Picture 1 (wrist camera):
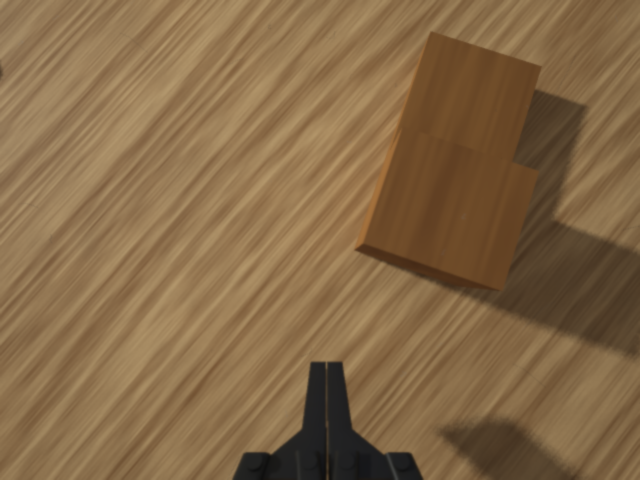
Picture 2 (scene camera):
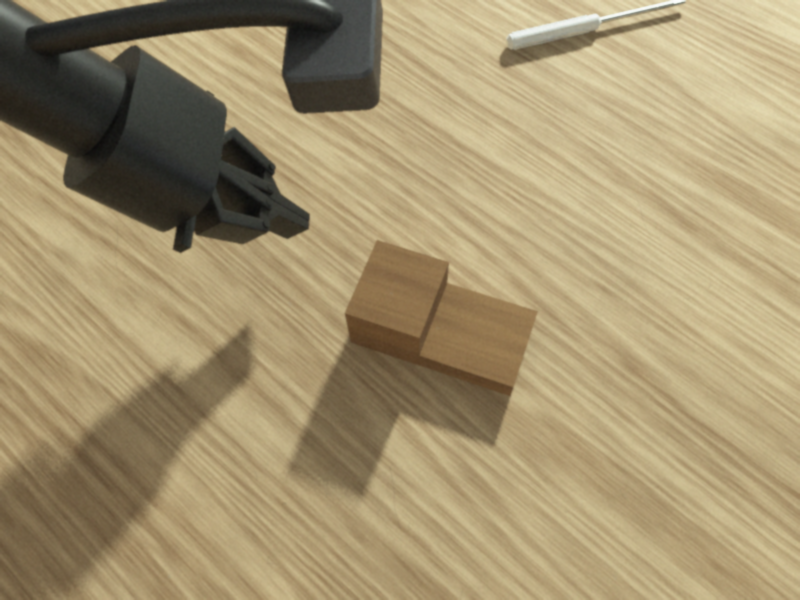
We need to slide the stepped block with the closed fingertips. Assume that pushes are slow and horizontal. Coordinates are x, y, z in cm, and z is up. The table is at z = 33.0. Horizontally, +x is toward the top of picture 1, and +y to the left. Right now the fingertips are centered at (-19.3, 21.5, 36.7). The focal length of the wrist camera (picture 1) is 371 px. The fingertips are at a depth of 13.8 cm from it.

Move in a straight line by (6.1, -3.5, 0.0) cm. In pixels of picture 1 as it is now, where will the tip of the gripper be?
(417, 217)

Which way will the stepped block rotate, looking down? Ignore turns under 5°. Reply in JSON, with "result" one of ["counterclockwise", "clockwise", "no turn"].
{"result": "no turn"}

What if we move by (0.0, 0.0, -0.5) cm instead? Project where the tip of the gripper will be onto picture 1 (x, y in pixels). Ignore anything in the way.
(326, 375)
